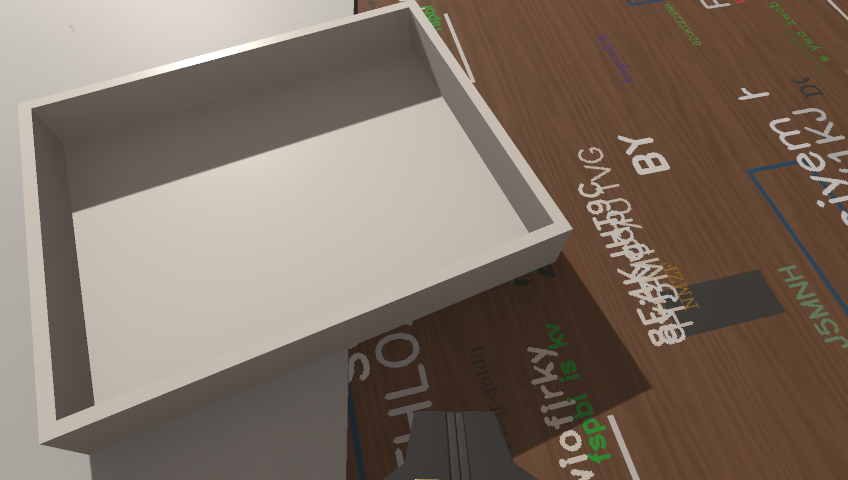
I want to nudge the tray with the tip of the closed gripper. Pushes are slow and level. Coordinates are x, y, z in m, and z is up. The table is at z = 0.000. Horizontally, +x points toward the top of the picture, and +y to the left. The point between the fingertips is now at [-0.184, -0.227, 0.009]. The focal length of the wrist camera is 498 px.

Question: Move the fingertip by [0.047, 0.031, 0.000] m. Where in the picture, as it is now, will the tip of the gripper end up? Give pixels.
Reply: [350, 268]

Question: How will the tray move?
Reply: It slides along with almost no turn.
